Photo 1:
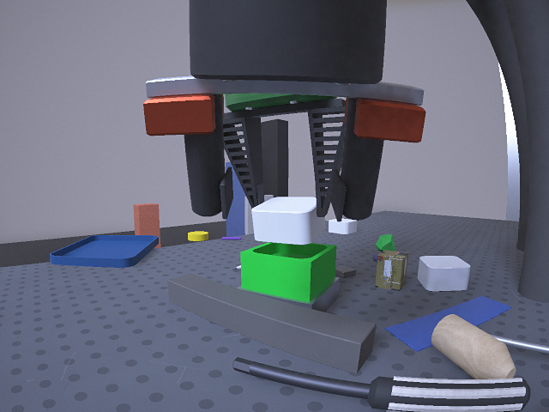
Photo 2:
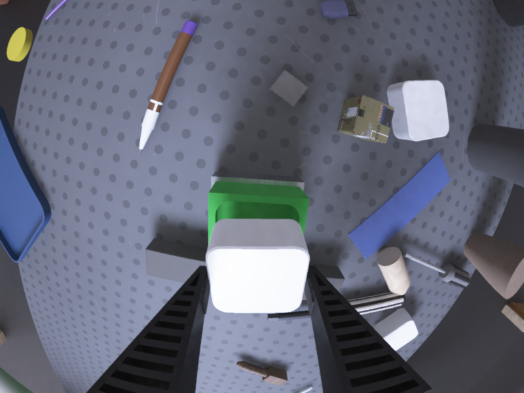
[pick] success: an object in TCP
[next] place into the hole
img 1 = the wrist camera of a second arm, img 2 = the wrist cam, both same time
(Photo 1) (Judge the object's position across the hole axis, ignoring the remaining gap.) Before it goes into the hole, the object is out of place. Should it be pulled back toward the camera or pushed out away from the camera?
Pushed out
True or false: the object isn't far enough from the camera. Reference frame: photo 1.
True
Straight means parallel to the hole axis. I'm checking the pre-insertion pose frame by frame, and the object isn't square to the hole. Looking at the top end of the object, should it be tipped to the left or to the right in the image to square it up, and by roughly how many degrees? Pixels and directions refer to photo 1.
To the right, about 4°
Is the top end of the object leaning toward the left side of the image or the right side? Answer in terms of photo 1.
Left side
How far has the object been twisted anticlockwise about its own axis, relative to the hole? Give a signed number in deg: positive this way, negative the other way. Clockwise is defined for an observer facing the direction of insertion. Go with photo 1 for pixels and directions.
+4
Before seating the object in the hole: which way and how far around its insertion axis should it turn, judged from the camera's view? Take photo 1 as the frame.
clockwise 4°
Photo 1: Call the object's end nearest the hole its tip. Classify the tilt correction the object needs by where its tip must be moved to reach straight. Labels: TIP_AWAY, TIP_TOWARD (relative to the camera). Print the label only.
TIP_TOWARD
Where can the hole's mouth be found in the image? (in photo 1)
(291, 248)
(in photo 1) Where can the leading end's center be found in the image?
(291, 233)
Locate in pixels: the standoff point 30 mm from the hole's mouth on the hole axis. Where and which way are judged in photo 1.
(291, 211)
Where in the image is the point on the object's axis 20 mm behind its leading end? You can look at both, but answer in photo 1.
(289, 208)
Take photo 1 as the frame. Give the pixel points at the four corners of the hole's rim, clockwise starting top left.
(248, 251), (278, 240), (330, 245), (307, 259)
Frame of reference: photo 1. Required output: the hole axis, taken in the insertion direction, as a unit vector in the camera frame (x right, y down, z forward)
[0.00, 1.00, 0.08]
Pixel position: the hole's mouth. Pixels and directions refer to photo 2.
(255, 241)
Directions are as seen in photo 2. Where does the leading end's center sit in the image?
(256, 253)
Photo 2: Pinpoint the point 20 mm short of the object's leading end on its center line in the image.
(257, 279)
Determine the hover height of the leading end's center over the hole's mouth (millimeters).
13 mm
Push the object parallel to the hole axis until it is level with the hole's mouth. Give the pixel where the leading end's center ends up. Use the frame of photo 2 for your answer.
(256, 243)
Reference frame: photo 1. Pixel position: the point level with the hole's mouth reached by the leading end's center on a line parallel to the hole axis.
(291, 249)
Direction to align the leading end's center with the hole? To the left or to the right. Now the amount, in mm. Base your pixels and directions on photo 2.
0 mm
